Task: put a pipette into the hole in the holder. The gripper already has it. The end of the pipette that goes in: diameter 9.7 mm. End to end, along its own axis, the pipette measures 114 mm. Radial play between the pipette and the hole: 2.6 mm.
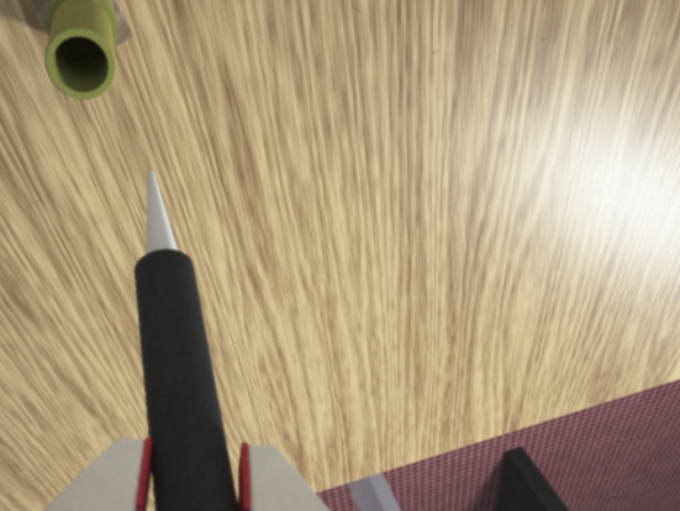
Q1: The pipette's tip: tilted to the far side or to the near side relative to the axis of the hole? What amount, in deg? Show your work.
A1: Tip at (150, 172)
50 mm back along its center line: (166, 289)
If it were straight, that would be at (168, 261)
The difference has a component of 30.1 px to the far side
At about 3.21 px/mm, that's 30.1 / 3.21 = 9.4 mm
Its rear end leans asin(9.4 / 50) = 11° that way, so its tip points to the near side
Answer: near side, 11°
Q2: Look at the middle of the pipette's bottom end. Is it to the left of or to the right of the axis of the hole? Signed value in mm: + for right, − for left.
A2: 16.7
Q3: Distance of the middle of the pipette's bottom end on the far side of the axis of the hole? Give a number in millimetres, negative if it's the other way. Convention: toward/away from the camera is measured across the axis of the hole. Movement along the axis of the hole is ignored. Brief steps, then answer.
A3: Tip at (150, 172), hole at (81, 65)
Gap along the axis ≈ 2.4 mm
Pushed straight in, it lands at (150, 169)
Its miss has a component of 107.9 px to the far side
Scale that way ≈ 3.32 px/mm
Offset = 107.9 / 3.32 = 32.5 mm
Answer: 32.5
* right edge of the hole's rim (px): (108, 63)
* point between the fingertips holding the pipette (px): (196, 453)
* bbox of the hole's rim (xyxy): [53, 36, 108, 92]
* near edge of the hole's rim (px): (76, 36)
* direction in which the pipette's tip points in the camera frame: [-0.17, -0.75, 0.64]
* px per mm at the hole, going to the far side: 3.8
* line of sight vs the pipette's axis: 36°
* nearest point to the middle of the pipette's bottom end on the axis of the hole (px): (81, 67)
